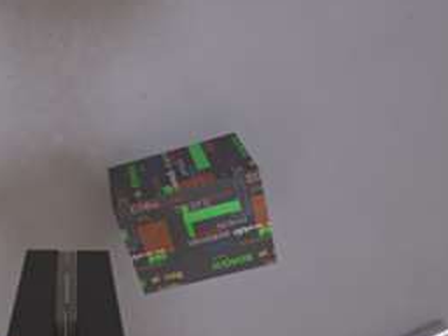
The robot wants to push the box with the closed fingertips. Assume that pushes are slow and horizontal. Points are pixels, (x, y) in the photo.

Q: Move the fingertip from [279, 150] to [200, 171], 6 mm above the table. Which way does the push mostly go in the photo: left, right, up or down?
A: left

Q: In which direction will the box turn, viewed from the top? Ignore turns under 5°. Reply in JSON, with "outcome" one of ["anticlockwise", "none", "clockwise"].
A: {"outcome": "anticlockwise"}
